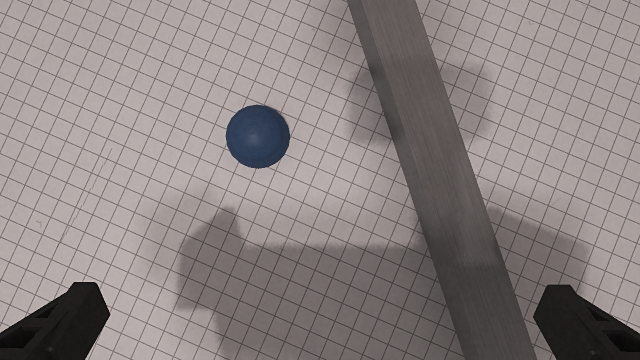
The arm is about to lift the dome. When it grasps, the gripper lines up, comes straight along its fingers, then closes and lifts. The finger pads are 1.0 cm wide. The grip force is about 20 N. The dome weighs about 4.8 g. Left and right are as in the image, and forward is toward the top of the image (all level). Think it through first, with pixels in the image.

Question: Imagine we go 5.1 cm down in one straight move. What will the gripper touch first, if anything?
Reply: Path of the gripper's tip: [321, 299] to [321, 265]
Height above the table: 8.9 cm to 3.8 cm
Nothing is in the way.
Answer: Nothing
